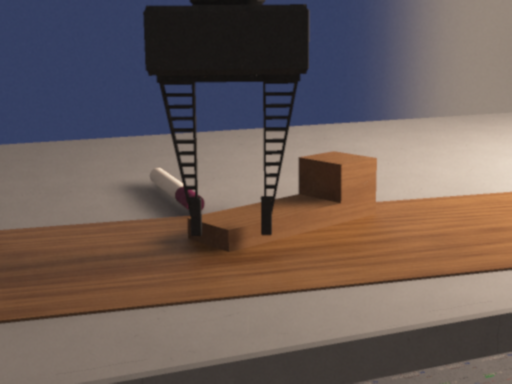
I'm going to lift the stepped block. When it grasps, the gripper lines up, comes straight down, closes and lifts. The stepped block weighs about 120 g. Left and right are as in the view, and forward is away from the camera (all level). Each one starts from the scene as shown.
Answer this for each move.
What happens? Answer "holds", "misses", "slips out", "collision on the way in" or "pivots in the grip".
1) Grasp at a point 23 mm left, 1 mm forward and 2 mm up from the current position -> collision on the way in
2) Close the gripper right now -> slips out
